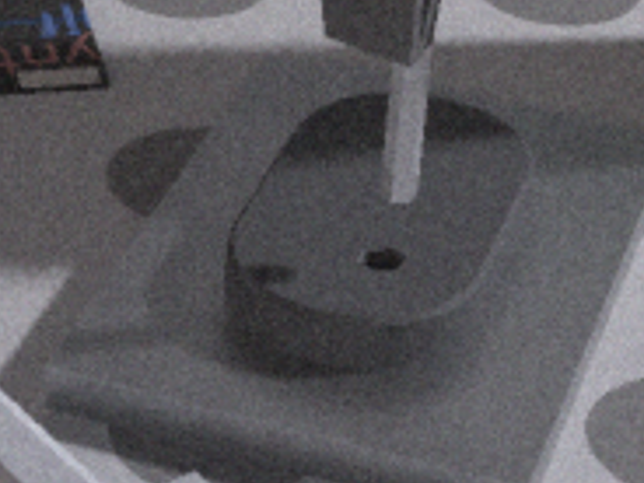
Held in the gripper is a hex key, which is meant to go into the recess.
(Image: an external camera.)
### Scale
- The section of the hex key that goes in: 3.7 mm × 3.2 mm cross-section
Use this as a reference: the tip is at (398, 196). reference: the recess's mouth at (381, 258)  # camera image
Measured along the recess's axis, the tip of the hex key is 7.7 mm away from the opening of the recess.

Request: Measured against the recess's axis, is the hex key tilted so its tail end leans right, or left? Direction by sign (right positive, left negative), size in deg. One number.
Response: 0.0

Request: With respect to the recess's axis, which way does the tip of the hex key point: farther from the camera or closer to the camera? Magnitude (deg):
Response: 0.0°

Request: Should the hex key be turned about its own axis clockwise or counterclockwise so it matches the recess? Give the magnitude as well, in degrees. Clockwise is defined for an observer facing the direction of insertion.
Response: Unclear from this view: somewhere between 3.0° counterclockwise and 44.0° counterclockwise. A closer look or another angle would help.
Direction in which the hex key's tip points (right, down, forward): [-0.02, 0.83, 0.55]
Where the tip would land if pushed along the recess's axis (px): (391, 260)
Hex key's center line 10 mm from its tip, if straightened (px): (407, 109)
